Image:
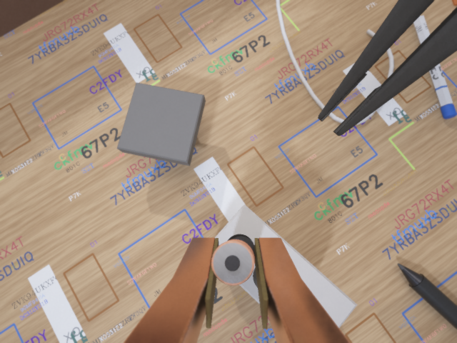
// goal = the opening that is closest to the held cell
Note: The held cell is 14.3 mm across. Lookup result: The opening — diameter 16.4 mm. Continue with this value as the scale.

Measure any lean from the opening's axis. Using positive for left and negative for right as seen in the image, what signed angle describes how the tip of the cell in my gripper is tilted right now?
-4°
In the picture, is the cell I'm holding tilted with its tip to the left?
No
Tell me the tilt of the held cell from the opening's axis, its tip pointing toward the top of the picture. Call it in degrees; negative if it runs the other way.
0
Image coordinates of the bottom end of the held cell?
x=241, y=250
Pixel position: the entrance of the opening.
x=239, y=249
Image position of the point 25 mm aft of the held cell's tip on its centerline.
x=237, y=255
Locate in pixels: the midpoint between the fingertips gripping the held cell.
x=236, y=248
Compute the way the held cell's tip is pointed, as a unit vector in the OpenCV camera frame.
[0.10, 0.18, 0.98]
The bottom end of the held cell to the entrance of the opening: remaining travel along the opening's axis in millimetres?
Can't tell exactly when looking along the axis: about 6 to 22 mm. A look from the side would help.
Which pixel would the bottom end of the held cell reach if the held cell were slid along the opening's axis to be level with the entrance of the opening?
x=240, y=249
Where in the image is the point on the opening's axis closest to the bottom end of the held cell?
x=239, y=251
